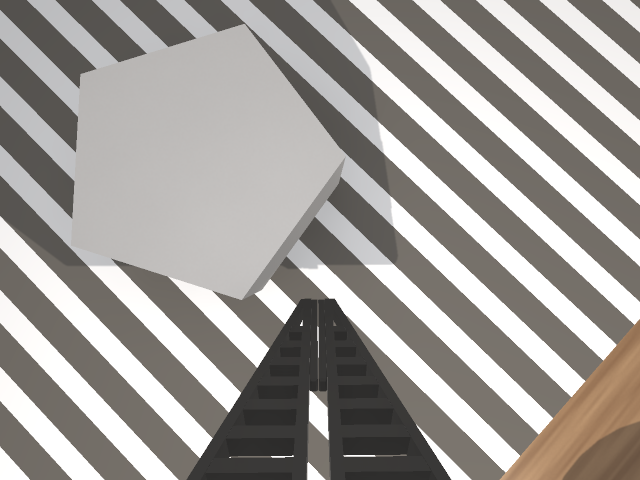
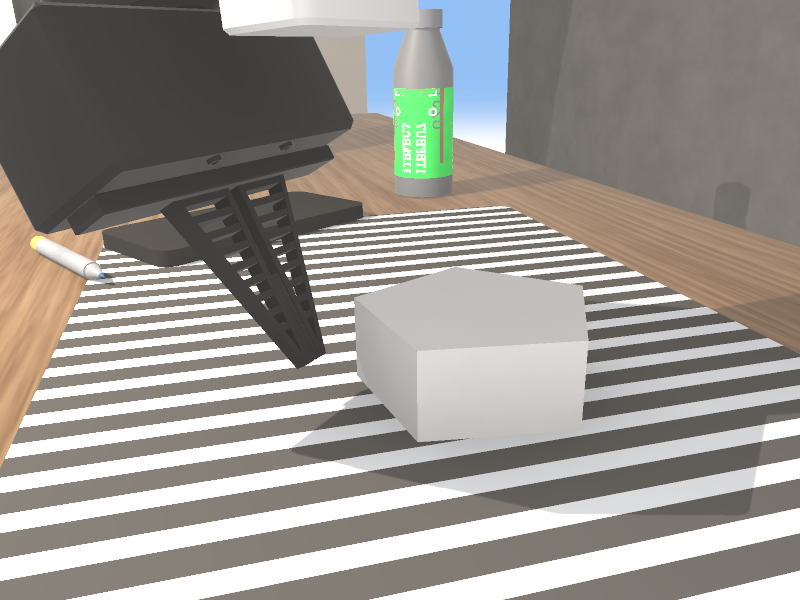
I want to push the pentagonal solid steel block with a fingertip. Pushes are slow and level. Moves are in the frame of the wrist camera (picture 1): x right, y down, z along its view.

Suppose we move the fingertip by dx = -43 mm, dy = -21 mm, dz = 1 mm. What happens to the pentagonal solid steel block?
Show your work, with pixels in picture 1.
The push goes from [317, 304] to [191, 243].
In picture 1, it goes mostly left.
The center of mass is at [215, 172].
The push's line passes below the center of mass.
Pushing left, below the center of mass, turns it clockwise.
Answer: It slides, and turns clockwise by about 30° (seen from above).

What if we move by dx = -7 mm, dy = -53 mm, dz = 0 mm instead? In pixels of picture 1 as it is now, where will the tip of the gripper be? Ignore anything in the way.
[296, 147]

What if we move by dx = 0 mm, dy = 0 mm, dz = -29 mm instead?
[317, 330]

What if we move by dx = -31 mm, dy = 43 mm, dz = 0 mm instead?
[226, 431]

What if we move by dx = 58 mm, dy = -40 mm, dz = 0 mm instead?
[487, 185]
